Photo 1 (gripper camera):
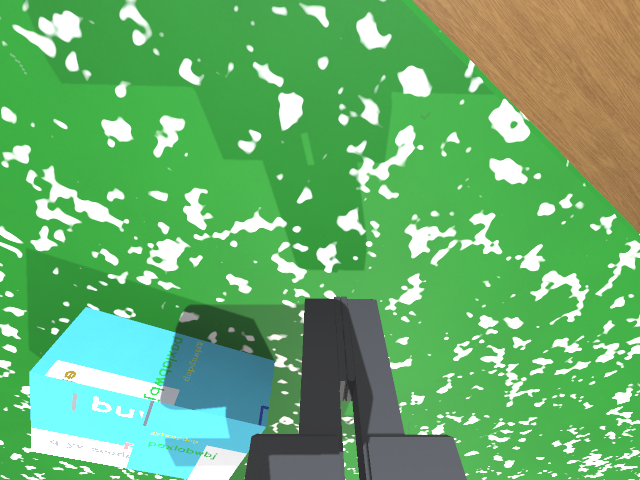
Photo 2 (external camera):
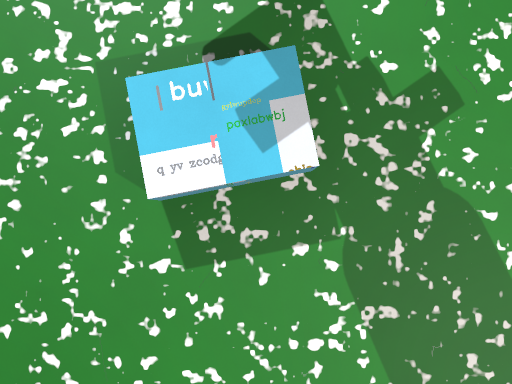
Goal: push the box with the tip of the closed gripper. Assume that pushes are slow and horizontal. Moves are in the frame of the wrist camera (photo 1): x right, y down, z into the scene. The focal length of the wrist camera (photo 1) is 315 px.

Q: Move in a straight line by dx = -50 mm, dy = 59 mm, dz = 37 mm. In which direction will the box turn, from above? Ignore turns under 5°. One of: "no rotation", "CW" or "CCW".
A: CW

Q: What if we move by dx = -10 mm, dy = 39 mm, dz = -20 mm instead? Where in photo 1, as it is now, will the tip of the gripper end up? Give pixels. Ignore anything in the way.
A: [310, 445]

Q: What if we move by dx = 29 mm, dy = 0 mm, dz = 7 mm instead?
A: [411, 303]
